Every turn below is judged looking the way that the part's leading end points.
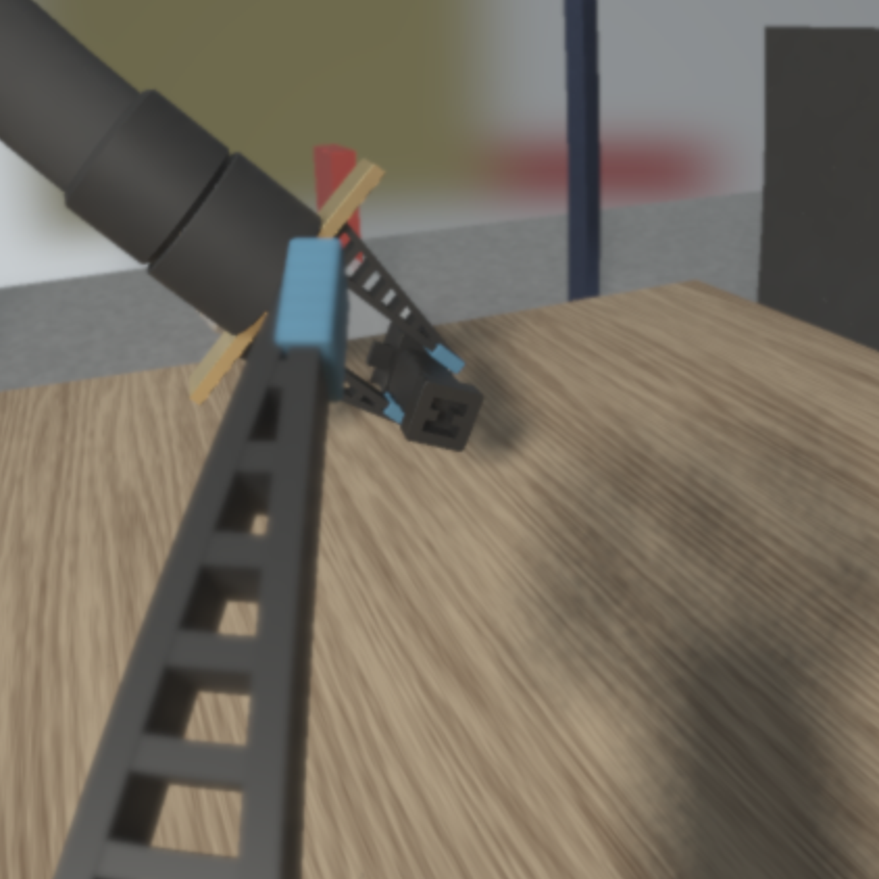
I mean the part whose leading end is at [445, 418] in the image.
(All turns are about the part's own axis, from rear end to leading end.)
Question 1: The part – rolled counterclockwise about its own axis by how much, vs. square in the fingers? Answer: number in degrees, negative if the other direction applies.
-20.8
